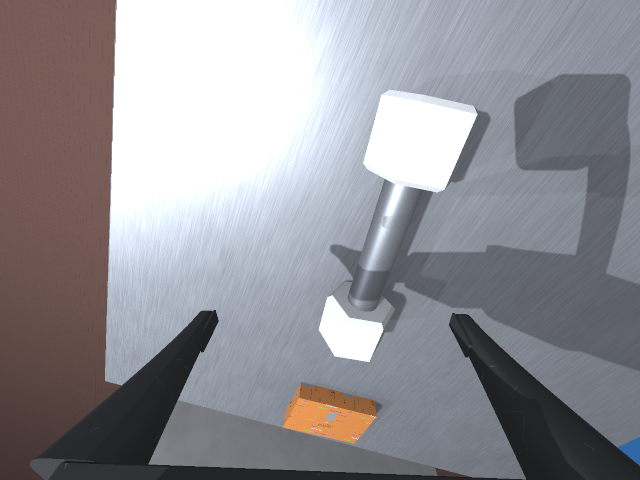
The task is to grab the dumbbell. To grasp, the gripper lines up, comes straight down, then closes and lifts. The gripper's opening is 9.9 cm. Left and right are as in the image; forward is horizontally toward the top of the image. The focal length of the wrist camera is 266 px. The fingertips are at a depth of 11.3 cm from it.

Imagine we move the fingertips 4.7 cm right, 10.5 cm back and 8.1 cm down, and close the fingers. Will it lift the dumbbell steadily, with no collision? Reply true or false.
false
